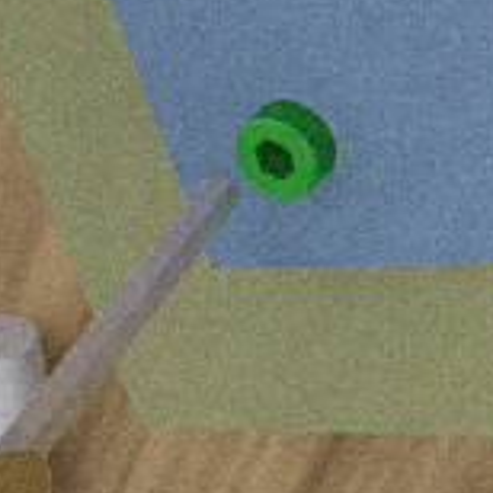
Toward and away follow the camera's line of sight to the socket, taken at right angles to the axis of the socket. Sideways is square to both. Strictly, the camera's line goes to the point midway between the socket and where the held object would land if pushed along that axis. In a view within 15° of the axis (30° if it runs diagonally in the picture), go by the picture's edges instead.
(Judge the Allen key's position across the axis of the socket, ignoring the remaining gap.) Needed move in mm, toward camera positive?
2.5 mm
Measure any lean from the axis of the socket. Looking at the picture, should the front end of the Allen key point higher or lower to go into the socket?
lower
